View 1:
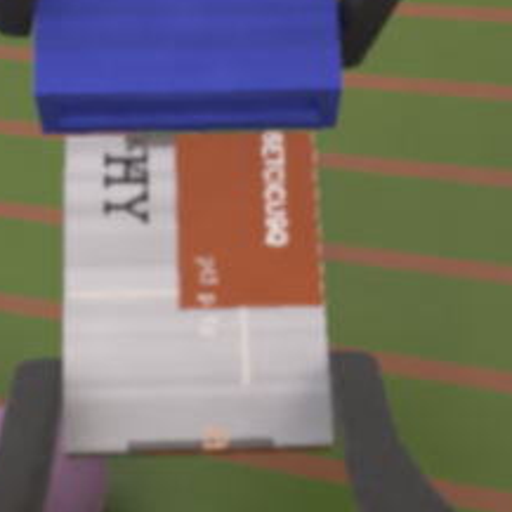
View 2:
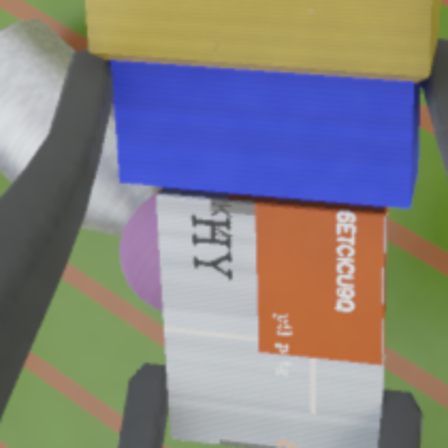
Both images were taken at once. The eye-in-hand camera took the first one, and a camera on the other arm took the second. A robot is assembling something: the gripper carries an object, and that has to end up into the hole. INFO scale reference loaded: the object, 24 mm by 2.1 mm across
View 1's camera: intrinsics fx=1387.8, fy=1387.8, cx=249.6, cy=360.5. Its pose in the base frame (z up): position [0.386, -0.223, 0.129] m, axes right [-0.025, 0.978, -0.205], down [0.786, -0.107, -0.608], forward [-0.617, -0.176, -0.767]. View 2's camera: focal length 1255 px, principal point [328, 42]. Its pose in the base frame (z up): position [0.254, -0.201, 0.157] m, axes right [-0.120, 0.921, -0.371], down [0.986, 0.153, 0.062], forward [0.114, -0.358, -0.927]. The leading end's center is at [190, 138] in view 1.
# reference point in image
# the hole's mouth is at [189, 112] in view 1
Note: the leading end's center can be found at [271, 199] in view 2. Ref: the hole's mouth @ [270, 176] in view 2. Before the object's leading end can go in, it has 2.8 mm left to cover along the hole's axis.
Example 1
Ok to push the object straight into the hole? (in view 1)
Yes. It's lined up and straight, so slide it straight in.
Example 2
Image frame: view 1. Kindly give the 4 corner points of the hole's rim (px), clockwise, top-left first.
[60, 106], [316, 101], [314, 117], [63, 122]
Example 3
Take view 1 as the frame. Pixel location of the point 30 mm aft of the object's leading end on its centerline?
[198, 430]
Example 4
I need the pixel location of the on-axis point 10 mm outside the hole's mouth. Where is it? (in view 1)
[191, 202]
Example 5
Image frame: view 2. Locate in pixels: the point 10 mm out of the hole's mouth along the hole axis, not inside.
[271, 260]
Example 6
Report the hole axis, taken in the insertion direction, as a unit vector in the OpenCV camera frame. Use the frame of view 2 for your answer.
[0.00, -0.92, -0.39]
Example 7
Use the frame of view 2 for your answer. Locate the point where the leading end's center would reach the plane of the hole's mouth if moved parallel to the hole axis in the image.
[270, 175]
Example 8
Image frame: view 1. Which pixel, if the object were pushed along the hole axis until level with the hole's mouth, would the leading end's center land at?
[189, 113]
